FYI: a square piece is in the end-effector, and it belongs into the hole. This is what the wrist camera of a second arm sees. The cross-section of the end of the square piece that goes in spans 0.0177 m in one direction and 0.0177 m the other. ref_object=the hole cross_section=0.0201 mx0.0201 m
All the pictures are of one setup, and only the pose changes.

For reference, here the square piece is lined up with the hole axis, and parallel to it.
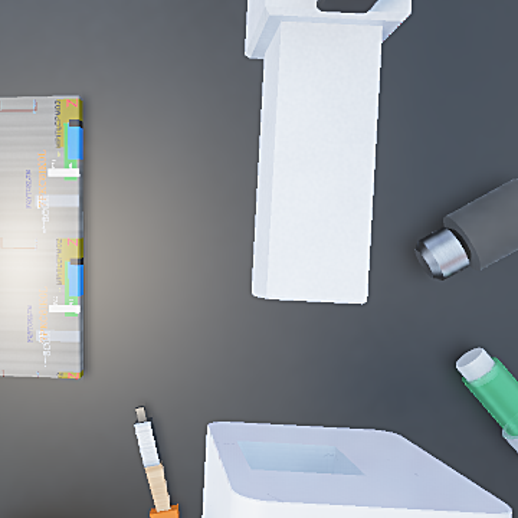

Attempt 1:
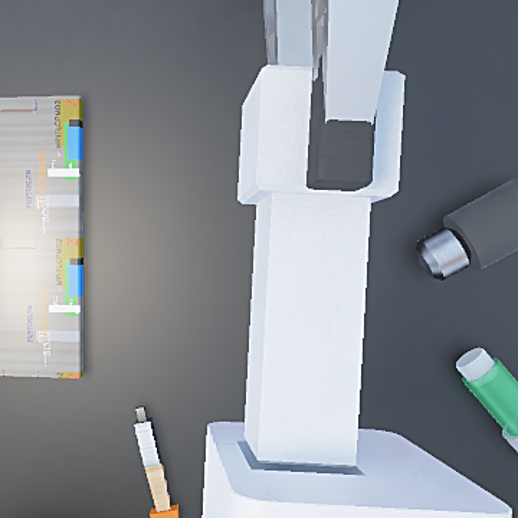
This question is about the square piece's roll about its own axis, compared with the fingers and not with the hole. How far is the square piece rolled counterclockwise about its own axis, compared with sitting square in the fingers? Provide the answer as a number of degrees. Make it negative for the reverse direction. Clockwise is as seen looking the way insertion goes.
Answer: 0
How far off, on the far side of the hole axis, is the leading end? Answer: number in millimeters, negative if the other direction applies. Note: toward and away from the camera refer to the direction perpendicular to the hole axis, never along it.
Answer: +2.3
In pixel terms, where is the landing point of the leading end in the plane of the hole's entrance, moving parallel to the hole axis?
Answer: [295, 453]
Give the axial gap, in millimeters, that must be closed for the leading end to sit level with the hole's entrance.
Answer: 0.1 mm

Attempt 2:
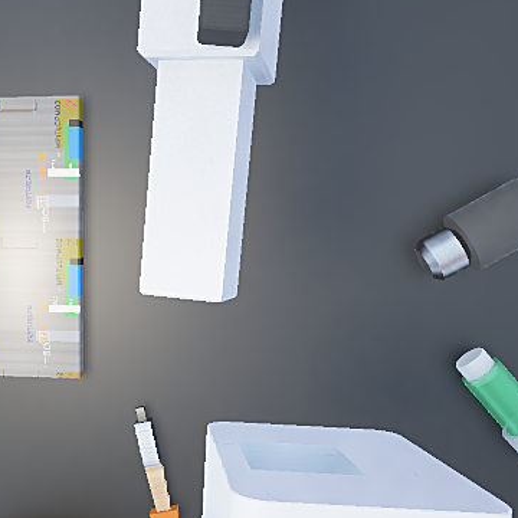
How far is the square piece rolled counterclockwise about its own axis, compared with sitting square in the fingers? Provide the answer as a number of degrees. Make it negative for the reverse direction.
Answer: -17
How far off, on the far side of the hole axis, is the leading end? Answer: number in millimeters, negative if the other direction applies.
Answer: +17.5
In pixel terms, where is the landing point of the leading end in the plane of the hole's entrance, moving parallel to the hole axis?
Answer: [182, 426]
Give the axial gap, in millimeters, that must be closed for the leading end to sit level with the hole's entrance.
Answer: 28.8 mm

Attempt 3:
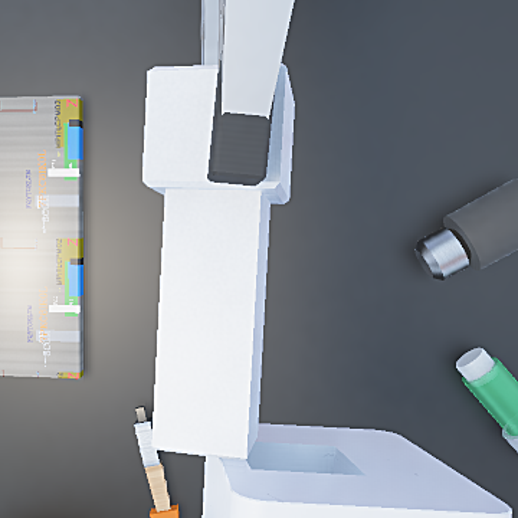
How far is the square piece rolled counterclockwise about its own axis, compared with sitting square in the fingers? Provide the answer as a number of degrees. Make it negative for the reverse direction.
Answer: -15
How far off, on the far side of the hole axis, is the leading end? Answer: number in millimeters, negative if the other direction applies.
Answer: +1.3
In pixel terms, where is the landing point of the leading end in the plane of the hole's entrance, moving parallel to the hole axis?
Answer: [206, 446]
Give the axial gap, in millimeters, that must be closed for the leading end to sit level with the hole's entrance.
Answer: 0.4 mm

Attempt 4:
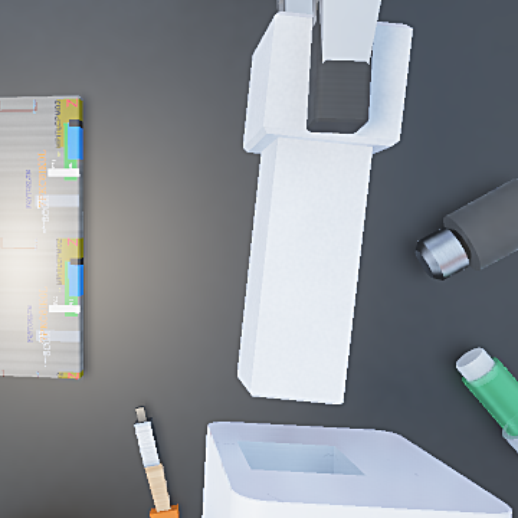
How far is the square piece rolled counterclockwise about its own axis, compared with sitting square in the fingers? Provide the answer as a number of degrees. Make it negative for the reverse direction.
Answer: +4
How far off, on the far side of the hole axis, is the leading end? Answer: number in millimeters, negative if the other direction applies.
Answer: +8.1
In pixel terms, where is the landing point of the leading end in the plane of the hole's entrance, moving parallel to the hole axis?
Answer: [283, 445]
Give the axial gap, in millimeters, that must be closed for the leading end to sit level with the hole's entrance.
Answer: 11.0 mm

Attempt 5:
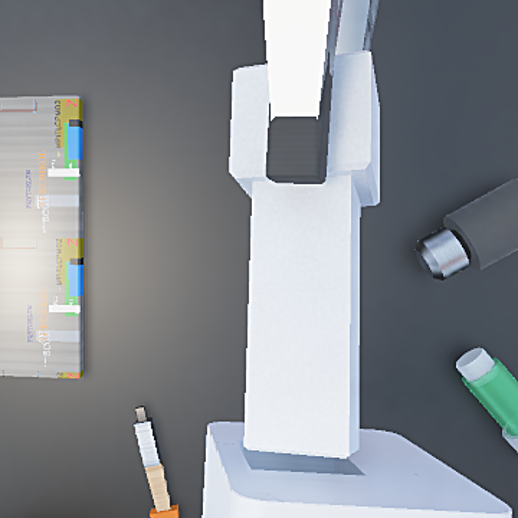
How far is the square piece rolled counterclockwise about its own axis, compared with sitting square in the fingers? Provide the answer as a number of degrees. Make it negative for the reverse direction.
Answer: 0
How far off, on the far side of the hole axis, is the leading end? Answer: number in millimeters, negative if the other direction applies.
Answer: -5.1
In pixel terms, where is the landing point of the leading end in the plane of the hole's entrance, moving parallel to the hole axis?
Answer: [302, 464]
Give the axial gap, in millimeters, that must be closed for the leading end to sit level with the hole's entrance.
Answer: 2.5 mm

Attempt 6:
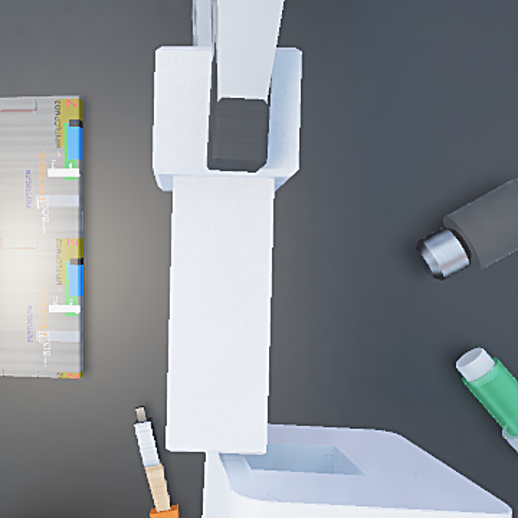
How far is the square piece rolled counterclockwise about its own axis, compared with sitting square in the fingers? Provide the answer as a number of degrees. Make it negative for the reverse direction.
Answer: -3
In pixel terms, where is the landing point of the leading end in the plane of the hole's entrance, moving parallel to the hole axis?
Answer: [213, 452]
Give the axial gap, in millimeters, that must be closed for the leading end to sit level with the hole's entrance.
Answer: 2.1 mm

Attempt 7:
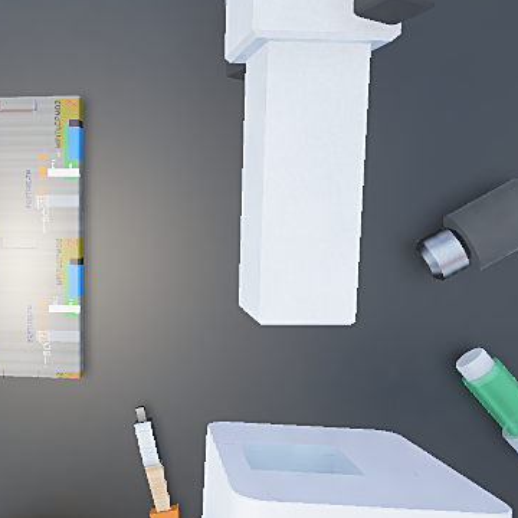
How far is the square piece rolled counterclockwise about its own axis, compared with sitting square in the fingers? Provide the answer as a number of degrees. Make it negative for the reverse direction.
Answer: -21
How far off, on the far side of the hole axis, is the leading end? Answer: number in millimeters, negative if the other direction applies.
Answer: +1.9
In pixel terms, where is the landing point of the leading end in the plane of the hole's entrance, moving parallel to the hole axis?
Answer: [285, 453]
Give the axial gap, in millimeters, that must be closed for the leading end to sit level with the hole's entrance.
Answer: 26.6 mm
